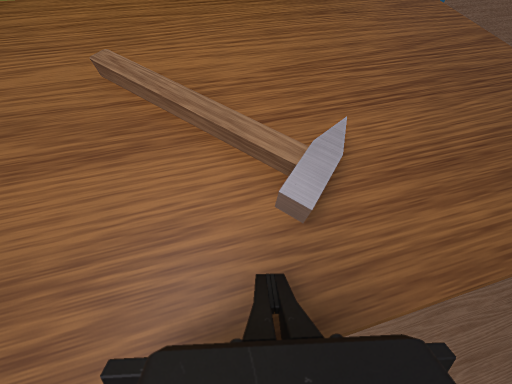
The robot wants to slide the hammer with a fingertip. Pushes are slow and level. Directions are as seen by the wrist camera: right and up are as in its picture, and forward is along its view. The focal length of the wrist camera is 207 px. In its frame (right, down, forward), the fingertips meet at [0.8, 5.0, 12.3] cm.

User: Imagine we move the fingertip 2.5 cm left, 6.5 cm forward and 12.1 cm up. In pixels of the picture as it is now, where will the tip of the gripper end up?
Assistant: [237, 114]

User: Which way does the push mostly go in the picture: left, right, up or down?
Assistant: up

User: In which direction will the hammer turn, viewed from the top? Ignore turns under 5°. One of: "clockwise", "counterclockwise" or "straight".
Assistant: clockwise
